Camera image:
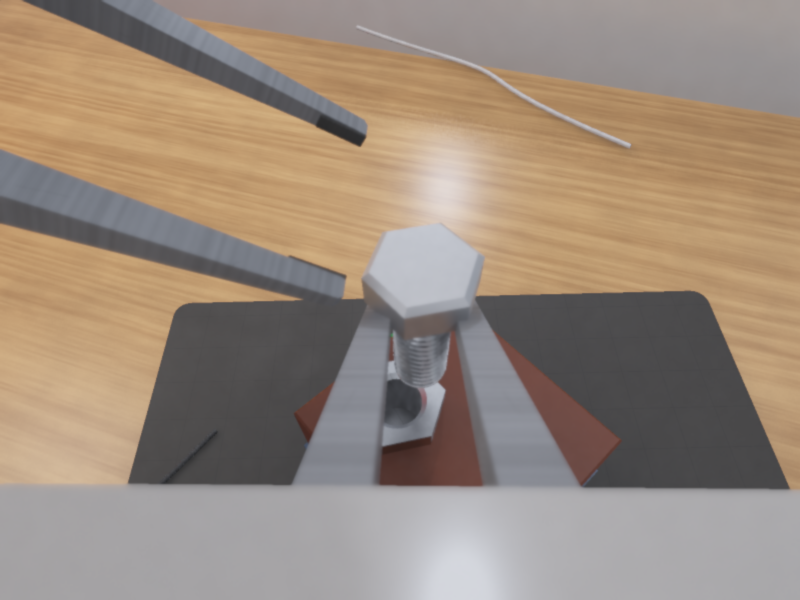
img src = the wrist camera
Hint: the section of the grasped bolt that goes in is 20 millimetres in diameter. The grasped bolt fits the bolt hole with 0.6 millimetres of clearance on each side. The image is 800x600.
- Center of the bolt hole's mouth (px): (397, 399)
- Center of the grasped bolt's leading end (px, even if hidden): (420, 365)
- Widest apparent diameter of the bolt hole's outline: 50 px
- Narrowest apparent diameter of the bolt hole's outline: 47 px
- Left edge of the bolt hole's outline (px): (371, 399)
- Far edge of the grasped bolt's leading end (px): (419, 344)
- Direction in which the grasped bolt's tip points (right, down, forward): [0.02, 0.56, 0.83]
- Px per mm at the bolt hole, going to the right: 2.4
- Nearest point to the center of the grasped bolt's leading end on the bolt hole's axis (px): (395, 373)
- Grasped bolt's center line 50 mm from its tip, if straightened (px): (423, 289)
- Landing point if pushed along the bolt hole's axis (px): (419, 392)
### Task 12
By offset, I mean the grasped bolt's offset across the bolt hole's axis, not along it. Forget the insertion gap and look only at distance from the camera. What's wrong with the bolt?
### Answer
Too far from the camera.
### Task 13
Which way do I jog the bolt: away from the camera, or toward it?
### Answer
toward
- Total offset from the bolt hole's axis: 9.8 mm
